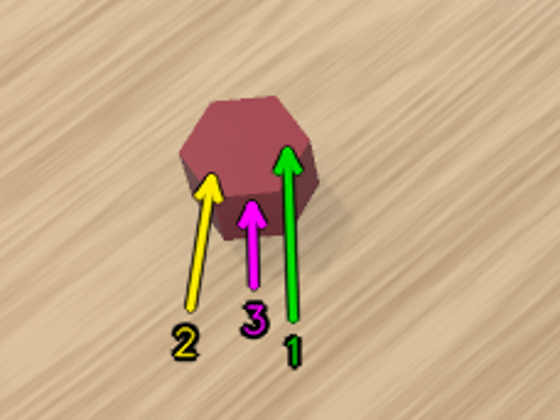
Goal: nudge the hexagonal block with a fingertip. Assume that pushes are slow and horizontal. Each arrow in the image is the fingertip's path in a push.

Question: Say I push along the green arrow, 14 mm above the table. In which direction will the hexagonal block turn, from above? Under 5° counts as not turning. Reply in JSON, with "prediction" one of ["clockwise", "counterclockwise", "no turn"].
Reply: {"prediction": "counterclockwise"}
